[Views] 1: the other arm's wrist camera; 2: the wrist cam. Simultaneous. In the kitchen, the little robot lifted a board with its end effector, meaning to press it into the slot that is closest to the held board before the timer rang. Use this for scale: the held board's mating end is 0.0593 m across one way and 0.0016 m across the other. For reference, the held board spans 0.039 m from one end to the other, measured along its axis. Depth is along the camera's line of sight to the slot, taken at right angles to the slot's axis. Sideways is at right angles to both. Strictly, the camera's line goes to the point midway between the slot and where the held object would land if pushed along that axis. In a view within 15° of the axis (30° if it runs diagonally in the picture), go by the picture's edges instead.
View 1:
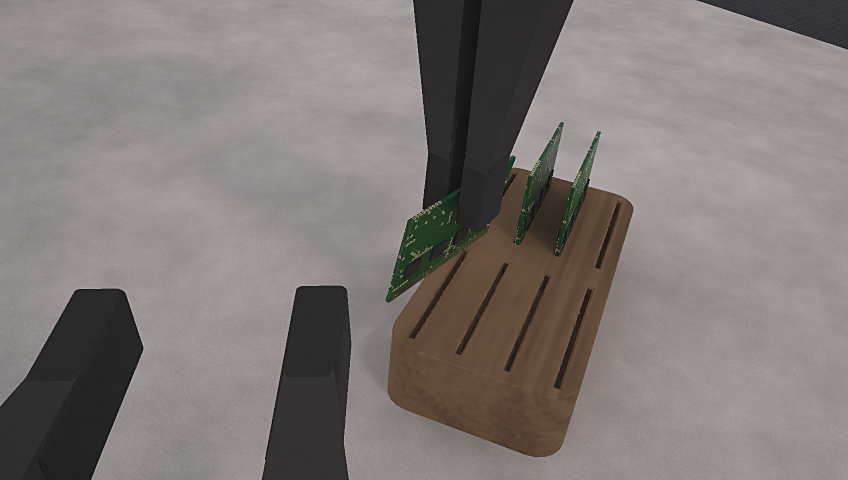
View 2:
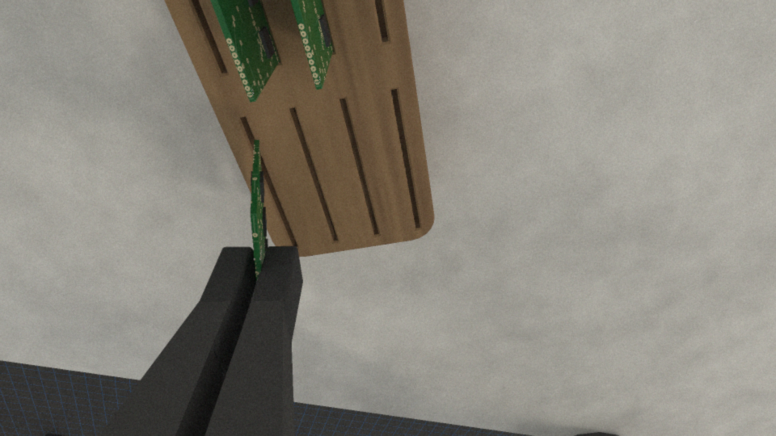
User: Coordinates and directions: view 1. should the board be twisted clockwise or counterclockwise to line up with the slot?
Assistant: counterclockwise
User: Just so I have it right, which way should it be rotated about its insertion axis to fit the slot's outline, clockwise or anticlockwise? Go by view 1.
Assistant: Anticlockwise
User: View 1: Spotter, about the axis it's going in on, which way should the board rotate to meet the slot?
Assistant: Counterclockwise
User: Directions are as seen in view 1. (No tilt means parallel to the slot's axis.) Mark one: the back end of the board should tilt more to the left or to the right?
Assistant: left
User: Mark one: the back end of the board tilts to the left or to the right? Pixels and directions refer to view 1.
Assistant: right
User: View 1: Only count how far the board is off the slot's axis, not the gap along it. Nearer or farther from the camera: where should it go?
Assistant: farther
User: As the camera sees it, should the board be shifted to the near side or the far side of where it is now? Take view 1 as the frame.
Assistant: the far side
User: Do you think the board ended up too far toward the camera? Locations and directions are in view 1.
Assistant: Yes
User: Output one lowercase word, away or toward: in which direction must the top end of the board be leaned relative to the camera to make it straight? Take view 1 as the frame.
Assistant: away
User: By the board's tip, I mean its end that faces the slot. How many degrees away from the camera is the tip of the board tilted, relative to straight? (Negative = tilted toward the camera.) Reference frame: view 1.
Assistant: 7°
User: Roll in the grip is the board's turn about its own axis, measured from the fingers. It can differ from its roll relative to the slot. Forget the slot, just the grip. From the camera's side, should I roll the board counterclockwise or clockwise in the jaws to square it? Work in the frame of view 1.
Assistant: counterclockwise
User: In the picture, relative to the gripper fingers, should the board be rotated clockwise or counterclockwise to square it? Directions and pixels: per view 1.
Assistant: It should be rotated counterclockwise.
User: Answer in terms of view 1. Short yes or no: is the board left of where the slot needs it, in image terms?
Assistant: Yes
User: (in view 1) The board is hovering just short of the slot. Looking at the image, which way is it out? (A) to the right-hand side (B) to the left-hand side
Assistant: B
